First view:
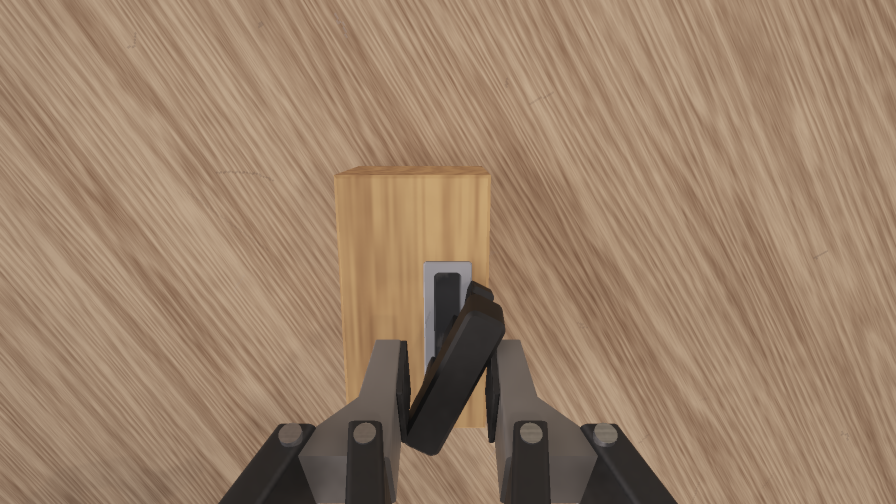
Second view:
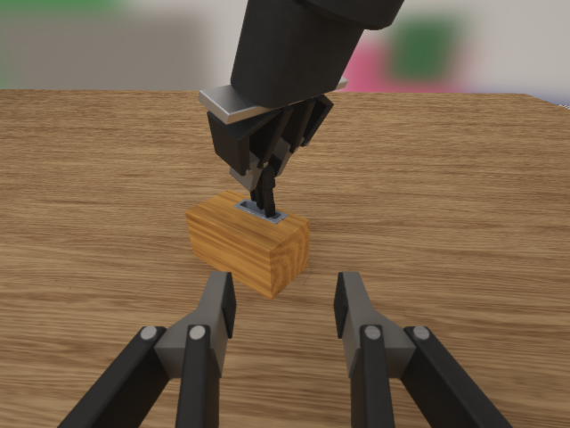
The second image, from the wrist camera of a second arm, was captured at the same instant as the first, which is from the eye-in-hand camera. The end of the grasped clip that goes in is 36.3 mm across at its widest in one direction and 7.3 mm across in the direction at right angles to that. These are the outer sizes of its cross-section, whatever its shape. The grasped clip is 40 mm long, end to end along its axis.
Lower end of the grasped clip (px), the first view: [459, 328]
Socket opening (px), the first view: [447, 328]
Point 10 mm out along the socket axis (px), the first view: [447, 341]
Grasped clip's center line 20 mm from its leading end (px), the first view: [456, 353]
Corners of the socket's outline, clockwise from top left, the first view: [433, 272], [461, 272], [460, 381], [434, 381]
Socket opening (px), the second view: [260, 209]
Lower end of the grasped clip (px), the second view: [262, 207]
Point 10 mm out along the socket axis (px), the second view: [259, 198]
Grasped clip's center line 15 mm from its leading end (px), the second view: [260, 190]
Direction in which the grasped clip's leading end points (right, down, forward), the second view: [0.07, 0.83, 0.55]
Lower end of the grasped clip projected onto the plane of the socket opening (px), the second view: [262, 207]
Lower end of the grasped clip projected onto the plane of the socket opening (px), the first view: [459, 327]
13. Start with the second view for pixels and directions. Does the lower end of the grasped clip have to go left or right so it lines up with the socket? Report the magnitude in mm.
2 mm left
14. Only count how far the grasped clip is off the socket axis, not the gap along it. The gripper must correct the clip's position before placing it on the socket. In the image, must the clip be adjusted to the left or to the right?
To the left
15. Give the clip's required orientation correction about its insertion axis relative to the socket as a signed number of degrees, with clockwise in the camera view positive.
-26°
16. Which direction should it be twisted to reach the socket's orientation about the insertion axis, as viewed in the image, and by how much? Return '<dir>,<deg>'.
counterclockwise,26
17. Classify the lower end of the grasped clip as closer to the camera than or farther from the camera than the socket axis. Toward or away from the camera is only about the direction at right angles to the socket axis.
Farther
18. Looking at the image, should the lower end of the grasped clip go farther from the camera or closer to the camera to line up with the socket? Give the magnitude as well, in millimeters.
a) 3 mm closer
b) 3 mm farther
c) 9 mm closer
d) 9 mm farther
a
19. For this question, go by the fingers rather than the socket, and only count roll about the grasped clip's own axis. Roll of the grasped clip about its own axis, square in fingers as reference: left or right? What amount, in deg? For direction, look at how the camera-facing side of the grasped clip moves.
26 deg left
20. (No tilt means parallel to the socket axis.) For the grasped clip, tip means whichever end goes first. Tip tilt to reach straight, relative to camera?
2° toward the camera.
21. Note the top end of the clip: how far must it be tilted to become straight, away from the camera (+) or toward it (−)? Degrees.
2°
